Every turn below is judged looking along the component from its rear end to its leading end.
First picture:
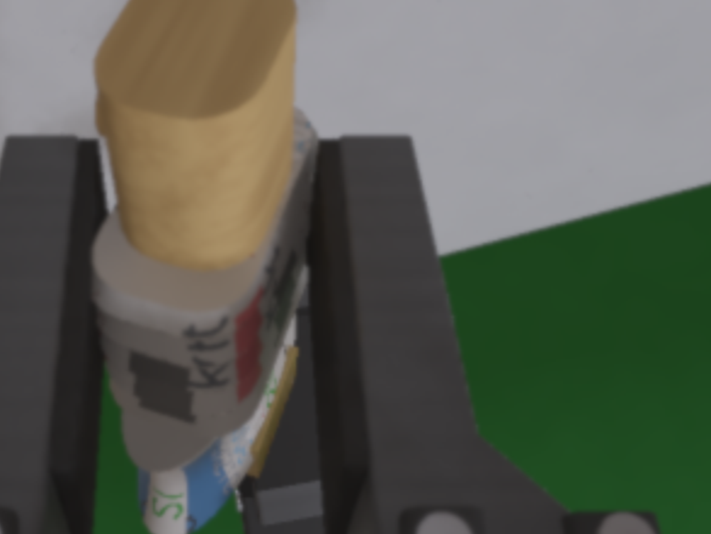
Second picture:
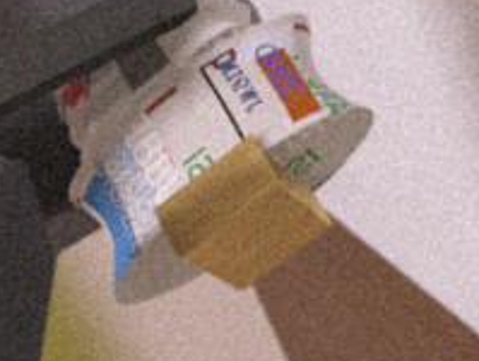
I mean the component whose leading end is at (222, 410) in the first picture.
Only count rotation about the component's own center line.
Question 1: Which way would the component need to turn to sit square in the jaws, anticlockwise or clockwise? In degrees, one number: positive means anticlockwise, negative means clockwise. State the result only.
20
